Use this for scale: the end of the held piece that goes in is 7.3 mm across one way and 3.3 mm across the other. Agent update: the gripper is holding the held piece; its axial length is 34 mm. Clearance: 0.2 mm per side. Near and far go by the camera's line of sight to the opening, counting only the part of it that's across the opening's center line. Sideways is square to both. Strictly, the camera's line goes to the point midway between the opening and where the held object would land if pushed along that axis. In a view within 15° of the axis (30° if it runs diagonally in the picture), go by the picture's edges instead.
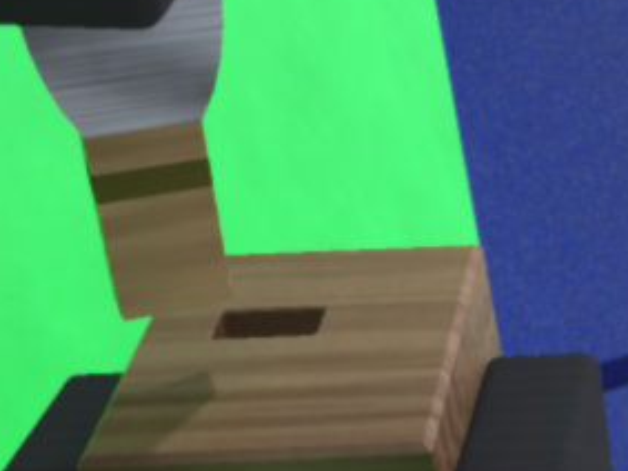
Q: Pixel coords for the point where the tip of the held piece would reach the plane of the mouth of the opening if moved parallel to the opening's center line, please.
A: (195, 370)

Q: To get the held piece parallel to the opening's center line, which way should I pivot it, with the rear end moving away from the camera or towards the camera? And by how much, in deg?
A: 1° towards

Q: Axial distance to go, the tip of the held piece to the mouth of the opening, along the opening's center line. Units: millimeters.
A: 6.0 mm

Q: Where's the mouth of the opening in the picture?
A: (267, 322)

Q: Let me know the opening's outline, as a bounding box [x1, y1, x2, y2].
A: [209, 306, 325, 338]

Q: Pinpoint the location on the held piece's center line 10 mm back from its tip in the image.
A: (148, 169)

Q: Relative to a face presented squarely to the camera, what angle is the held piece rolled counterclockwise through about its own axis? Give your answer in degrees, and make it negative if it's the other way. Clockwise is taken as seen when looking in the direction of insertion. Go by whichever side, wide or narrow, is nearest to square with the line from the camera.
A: 5

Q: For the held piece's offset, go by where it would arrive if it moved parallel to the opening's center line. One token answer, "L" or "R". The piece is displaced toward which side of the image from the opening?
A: L

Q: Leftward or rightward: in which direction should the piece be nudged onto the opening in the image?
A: Rightward

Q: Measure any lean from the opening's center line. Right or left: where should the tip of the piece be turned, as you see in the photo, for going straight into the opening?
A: right

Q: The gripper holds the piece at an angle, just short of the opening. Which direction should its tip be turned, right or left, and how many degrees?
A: Right, 5 degrees

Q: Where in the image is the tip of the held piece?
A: (174, 300)

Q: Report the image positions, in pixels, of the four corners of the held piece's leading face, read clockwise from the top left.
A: (114, 300), (224, 279), (234, 301), (122, 322)

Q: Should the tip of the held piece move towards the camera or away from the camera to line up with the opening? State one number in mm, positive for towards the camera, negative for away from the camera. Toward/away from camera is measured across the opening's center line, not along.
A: -4.1

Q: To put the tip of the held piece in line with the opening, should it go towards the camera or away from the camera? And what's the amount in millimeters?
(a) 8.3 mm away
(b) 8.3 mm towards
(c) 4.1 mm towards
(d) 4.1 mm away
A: d

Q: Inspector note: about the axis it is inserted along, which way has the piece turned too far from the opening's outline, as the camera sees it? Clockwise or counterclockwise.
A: counterclockwise
